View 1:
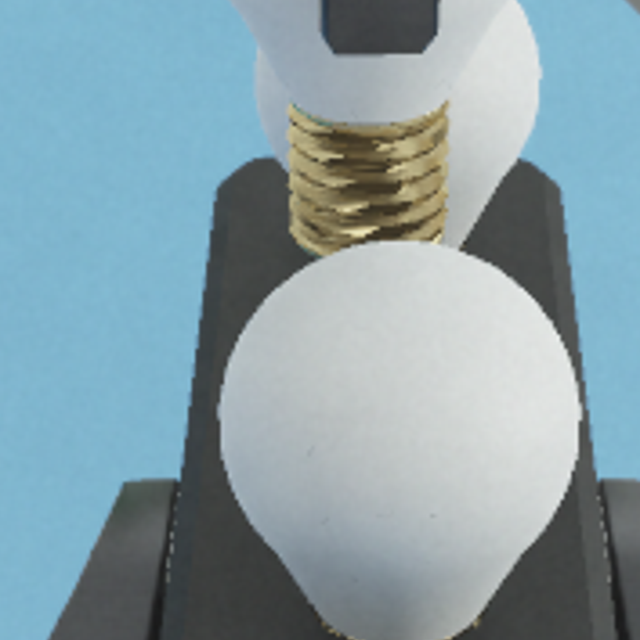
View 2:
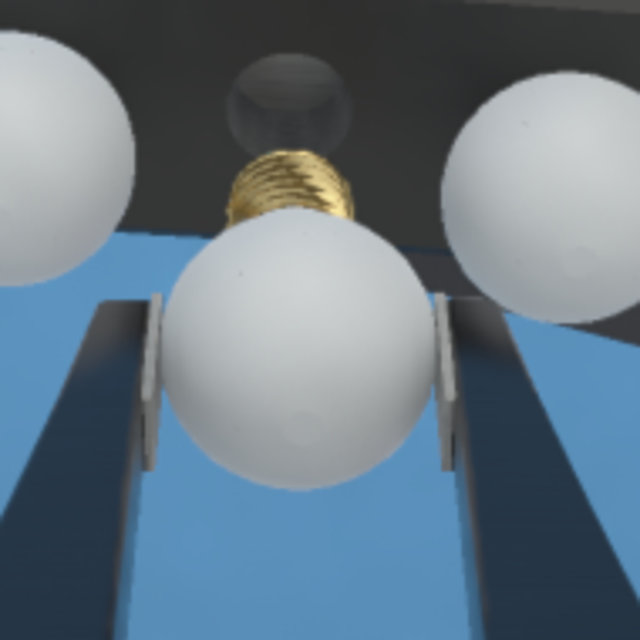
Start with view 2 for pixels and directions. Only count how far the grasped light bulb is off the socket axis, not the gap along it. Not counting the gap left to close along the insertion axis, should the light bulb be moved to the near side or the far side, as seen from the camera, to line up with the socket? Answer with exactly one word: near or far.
near
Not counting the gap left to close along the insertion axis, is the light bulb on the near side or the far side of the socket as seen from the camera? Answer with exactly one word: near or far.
far
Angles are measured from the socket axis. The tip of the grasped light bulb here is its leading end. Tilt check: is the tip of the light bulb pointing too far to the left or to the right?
left
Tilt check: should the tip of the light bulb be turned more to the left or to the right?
right
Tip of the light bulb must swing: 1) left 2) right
2
